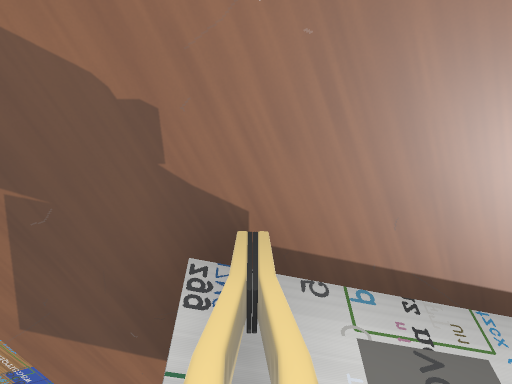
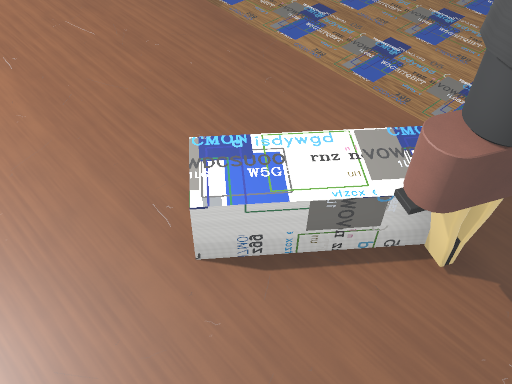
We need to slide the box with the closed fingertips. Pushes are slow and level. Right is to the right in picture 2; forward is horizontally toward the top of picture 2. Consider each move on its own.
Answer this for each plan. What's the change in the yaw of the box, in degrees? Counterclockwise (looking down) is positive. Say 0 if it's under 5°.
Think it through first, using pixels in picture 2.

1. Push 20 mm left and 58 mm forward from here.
Center of mass: [324, 190]
Path: [438, 253] to [399, 200]
Looking along the push, its line passes 70 mm right of the center of mass.
Pushing on the right turns it counterclockwise.
Answer: 23

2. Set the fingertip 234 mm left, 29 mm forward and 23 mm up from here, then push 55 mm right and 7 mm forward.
Center of mass: [324, 190]
Path: [148, 204] to [216, 198]
Looking along the push, its line passes 1 mm left of the center of mass.
That leaves almost no lever to turn it.
Answer: 0

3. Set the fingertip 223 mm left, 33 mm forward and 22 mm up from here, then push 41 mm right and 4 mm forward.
Center of mass: [324, 190]
Path: [162, 201] to [213, 198]
Looking along the push, its line passes 1 mm right of the center of mass.
That leaves almost no lever to turn it.
Answer: 0
